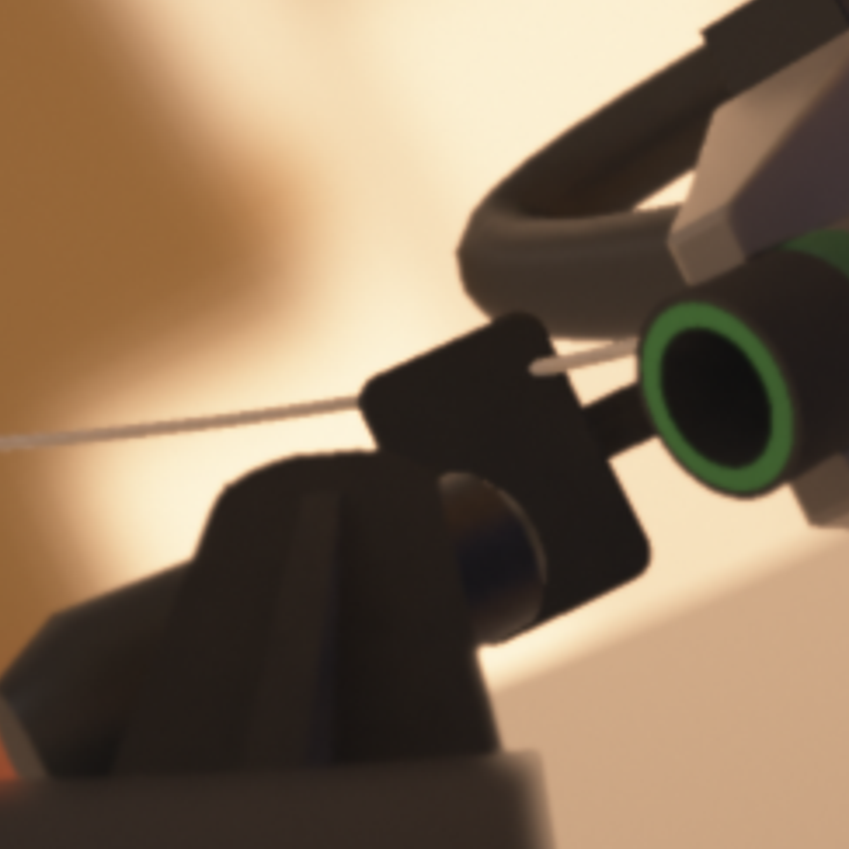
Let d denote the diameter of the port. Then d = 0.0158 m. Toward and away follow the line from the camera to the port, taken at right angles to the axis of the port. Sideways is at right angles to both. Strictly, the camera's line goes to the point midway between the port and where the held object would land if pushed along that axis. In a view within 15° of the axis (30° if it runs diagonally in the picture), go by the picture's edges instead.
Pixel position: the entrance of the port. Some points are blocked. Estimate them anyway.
[714, 398]
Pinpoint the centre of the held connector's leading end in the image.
[505, 540]
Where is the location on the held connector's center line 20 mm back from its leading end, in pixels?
[321, 631]
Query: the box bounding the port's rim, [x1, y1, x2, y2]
[659, 326, 773, 468]
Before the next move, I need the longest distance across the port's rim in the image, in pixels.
152
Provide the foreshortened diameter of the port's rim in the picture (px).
101
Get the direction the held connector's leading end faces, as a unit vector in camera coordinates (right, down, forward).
[0.75, -0.21, 0.62]
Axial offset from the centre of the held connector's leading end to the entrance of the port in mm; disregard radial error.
29 mm
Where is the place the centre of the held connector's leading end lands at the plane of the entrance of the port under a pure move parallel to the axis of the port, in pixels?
[725, 423]
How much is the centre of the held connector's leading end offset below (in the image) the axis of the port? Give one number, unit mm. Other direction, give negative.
3
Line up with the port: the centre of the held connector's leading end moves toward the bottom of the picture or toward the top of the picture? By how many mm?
3 mm up
